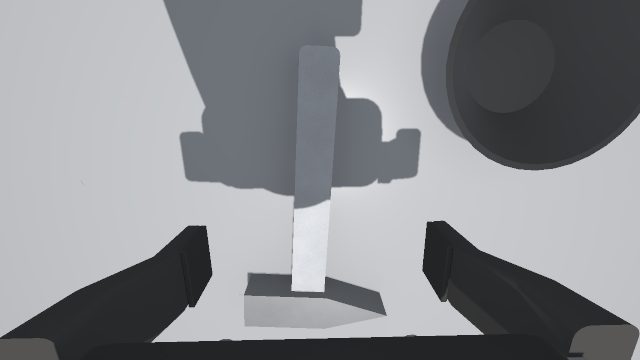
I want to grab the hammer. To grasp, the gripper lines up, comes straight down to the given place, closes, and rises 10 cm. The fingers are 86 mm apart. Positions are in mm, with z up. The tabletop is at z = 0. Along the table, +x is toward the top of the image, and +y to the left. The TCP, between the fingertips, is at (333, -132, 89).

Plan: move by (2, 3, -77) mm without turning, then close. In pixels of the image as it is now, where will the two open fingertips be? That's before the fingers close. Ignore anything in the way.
(244, 186) and (377, 184)

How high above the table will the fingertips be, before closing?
12 mm

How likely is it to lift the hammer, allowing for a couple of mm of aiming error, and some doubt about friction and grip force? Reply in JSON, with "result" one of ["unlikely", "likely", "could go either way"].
{"result": "could go either way"}
